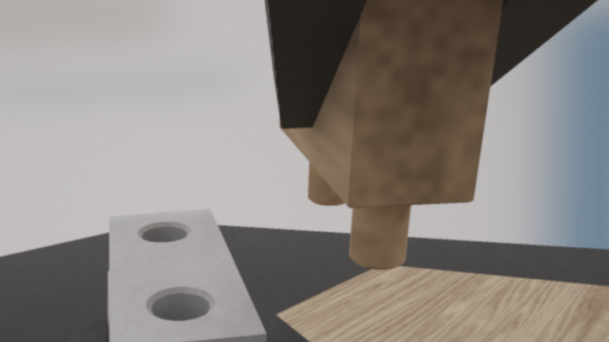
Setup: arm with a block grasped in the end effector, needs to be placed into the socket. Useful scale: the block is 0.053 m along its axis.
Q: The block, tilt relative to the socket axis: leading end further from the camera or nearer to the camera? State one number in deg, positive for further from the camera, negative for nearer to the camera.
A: -1

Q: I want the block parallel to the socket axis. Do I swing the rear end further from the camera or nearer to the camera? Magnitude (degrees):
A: nearer, 1°

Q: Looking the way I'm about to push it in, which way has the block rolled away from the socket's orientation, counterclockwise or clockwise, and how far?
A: Clockwise, 5°.

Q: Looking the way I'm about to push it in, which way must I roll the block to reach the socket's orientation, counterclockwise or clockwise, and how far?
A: Counterclockwise, 5°.

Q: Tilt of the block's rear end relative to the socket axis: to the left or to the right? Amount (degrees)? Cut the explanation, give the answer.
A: 0°

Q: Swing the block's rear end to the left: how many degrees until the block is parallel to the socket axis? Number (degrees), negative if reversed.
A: 0

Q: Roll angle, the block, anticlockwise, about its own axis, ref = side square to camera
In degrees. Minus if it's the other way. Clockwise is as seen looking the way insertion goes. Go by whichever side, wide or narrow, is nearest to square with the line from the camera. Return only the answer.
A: 18

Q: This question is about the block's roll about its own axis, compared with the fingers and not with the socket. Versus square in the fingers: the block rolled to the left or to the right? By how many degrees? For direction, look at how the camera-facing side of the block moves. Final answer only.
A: 0°

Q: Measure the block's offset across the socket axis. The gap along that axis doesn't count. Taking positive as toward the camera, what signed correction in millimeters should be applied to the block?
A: +7.7 mm

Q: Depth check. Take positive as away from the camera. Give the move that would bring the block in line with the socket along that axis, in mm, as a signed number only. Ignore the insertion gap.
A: -7.7
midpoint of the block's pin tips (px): (349, 226)
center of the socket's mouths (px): (171, 262)
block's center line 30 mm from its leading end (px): (361, 57)
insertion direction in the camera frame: [0.05, 0.92, 0.38]
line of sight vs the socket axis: 64°
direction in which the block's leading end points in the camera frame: [0.04, 0.93, 0.37]
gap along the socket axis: 4.3 mm
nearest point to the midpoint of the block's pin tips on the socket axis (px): (170, 241)
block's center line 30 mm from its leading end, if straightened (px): (361, 58)
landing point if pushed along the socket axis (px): (348, 247)
